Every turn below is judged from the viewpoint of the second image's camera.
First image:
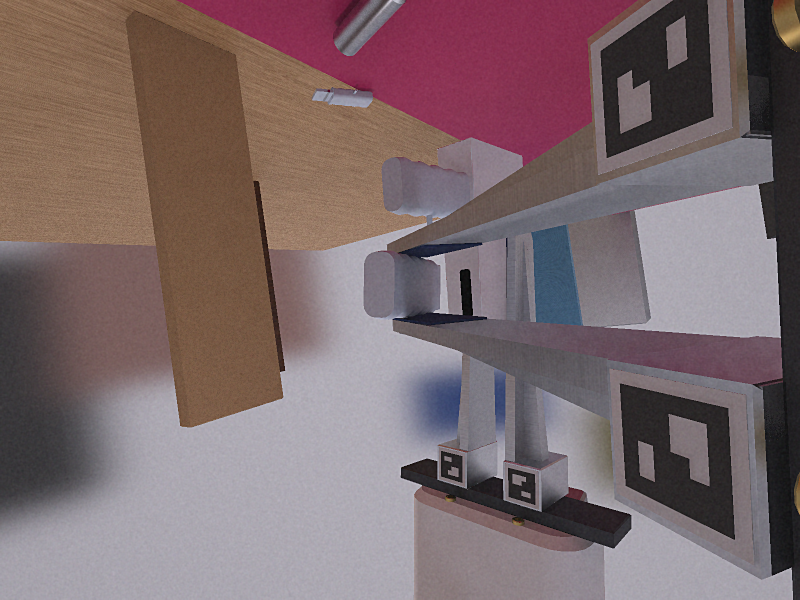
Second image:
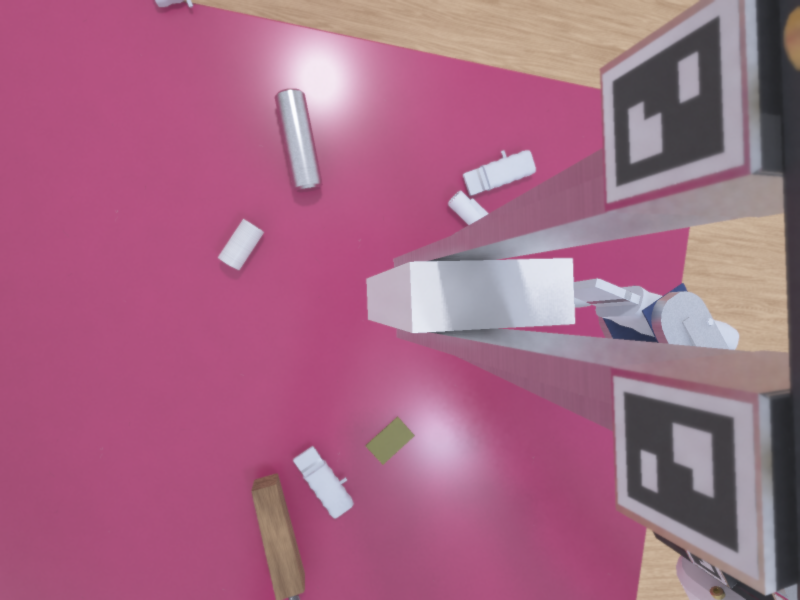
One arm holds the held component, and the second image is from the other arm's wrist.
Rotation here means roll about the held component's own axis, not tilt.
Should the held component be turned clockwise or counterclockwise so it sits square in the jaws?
clockwise
